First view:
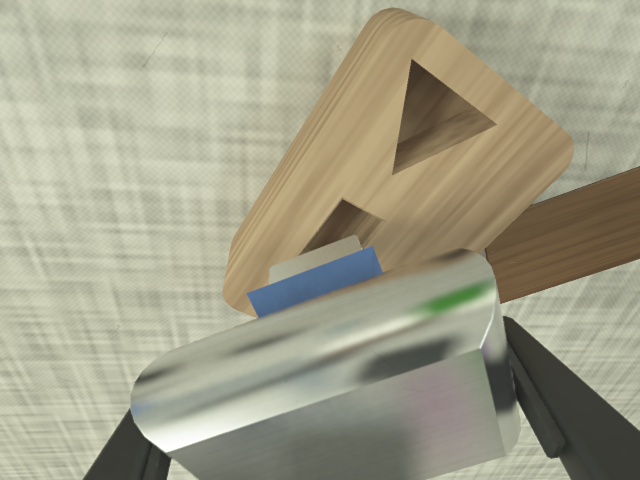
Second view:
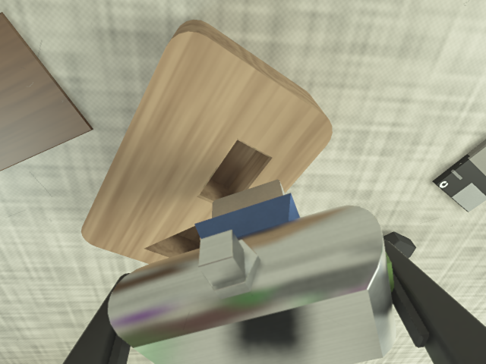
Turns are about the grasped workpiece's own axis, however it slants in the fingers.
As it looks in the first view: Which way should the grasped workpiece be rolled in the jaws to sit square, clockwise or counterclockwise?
Clockwise
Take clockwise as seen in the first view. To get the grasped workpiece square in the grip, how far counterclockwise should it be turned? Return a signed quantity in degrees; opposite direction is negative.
-15.0
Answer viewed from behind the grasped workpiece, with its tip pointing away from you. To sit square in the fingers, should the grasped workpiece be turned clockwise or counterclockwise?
Clockwise
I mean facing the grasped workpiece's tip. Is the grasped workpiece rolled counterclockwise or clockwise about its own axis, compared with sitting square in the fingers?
Clockwise
